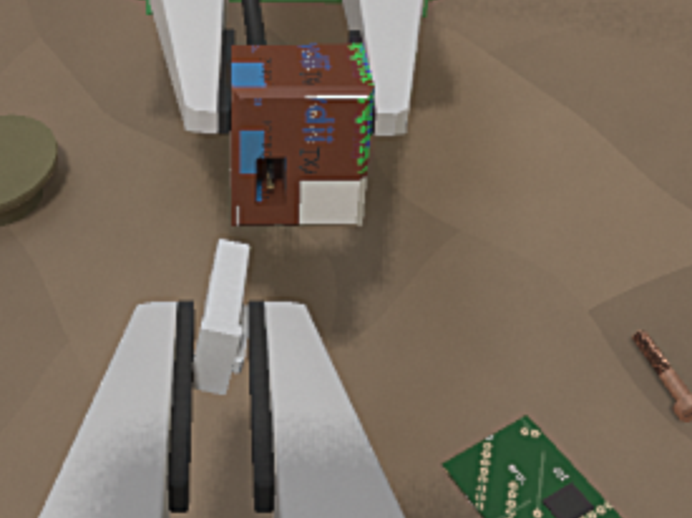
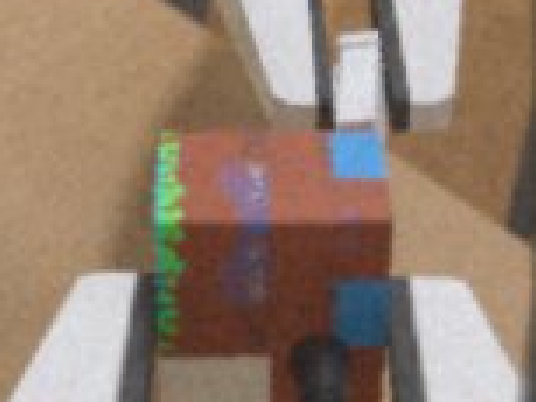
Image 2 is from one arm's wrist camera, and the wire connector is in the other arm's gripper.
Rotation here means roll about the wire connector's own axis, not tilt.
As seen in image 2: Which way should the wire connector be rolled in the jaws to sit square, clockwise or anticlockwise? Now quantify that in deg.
clockwise, 10°
